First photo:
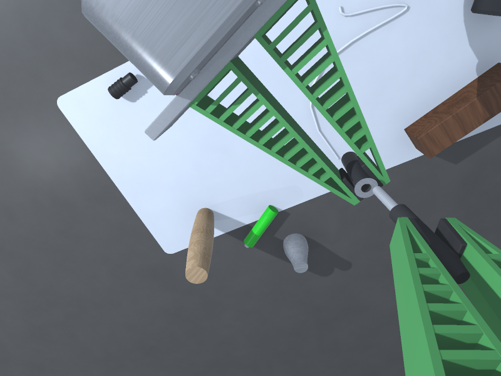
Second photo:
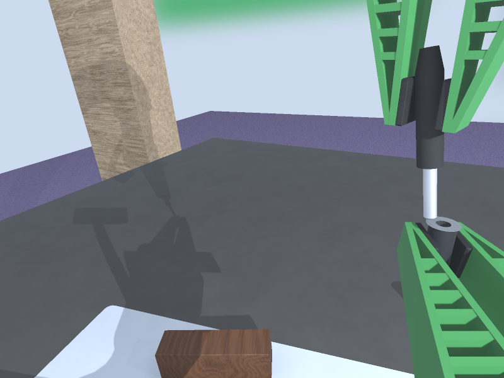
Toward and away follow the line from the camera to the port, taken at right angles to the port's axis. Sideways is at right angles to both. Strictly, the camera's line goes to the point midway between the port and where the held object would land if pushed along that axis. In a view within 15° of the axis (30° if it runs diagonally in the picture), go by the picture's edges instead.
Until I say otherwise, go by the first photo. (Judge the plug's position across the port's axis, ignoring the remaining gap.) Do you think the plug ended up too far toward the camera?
No

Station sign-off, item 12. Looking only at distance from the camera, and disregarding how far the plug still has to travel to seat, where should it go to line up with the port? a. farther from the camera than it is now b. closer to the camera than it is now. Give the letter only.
b

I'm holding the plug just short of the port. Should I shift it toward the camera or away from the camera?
I should shift it toward the camera.

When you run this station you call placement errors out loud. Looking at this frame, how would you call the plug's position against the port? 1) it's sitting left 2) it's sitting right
2

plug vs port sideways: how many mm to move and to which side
3 mm, left

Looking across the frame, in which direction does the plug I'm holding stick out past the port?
To the right.

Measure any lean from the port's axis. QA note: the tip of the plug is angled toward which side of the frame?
Left

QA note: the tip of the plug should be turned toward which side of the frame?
Right

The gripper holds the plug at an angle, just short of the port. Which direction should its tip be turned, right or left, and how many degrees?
Right, 8.3 degrees
